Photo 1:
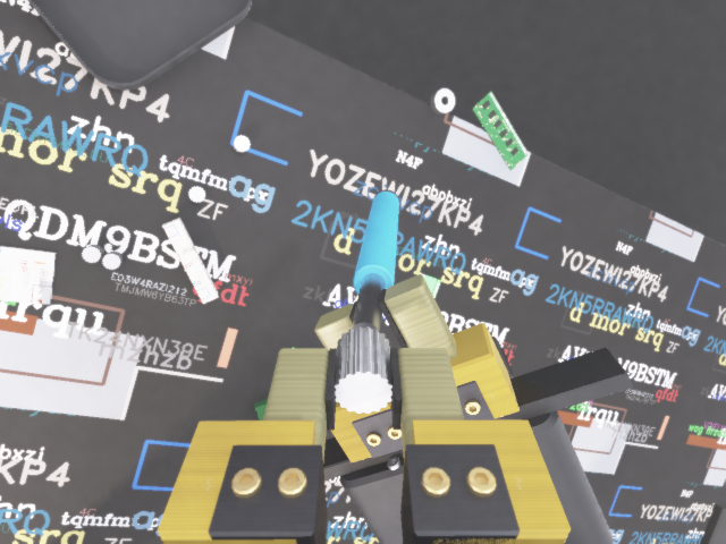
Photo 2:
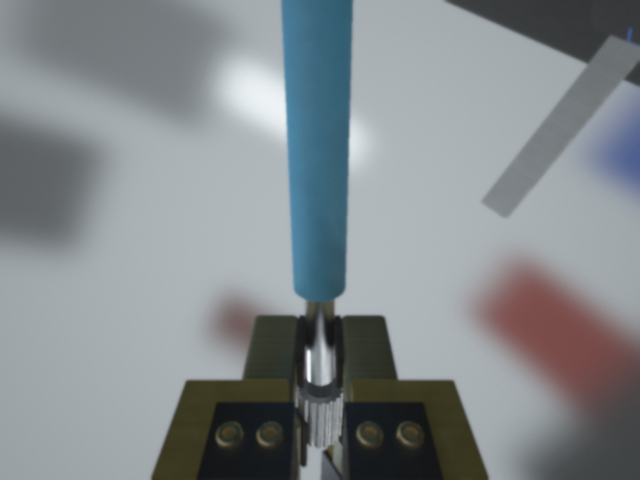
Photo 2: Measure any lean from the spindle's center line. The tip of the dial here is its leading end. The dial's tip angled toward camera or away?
away
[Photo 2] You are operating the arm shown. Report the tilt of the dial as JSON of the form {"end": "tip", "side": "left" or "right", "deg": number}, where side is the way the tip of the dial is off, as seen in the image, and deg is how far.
{"end": "tip", "side": "right", "deg": 2}
